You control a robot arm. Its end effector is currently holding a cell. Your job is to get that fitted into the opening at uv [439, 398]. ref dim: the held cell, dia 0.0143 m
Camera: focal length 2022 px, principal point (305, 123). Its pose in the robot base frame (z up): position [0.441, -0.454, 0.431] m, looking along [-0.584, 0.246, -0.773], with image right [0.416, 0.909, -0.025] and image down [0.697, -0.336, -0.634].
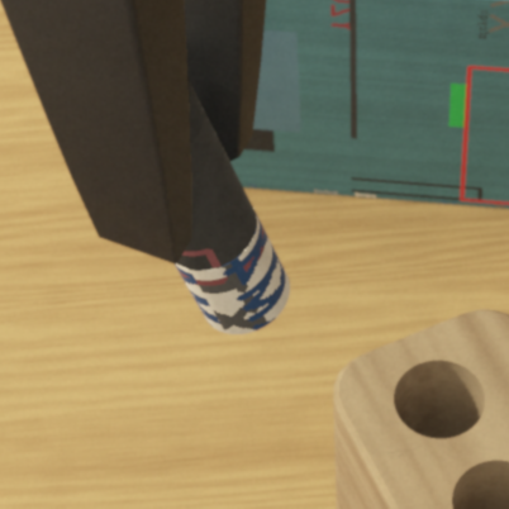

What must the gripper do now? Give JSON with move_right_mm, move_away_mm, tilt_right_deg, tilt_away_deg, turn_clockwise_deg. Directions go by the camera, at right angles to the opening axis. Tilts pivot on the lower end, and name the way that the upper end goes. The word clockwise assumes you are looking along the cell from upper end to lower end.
{"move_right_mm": 31.8, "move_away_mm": 14.1, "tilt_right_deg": 15, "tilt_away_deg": -1, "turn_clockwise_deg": 0}
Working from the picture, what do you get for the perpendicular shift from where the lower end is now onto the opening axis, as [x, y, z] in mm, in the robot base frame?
[0.5, 34.8, 0.0]
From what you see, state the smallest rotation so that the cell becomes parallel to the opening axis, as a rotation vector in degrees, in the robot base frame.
[-13, 7, 0]
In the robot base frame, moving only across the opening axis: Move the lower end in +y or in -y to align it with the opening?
+y
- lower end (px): (246, 296)
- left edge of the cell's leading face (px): (202, 303)
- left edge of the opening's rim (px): (393, 399)
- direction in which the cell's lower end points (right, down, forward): [0.28, 0.62, 0.74]
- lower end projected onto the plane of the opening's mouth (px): (261, 470)
